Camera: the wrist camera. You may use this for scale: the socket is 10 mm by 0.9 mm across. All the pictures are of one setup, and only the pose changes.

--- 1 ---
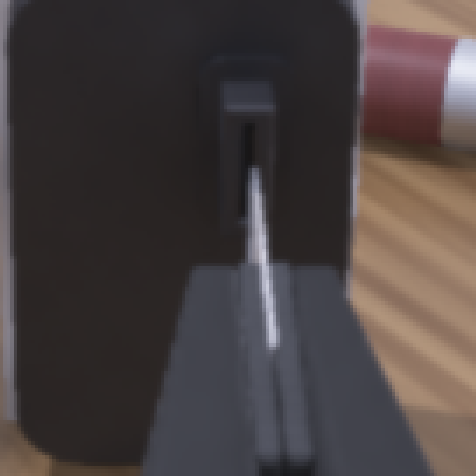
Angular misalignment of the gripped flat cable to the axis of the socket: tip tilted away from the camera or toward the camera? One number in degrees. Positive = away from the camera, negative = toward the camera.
0

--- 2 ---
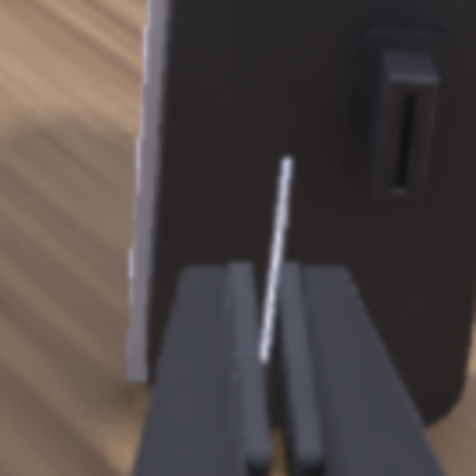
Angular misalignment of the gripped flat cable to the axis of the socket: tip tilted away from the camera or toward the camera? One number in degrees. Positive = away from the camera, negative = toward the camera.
-5

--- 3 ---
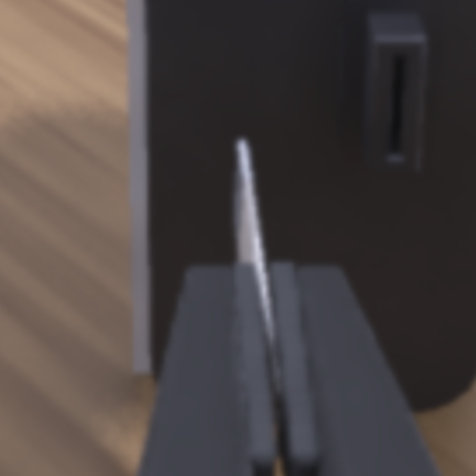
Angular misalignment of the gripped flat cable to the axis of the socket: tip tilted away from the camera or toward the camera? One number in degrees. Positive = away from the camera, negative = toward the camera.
-20
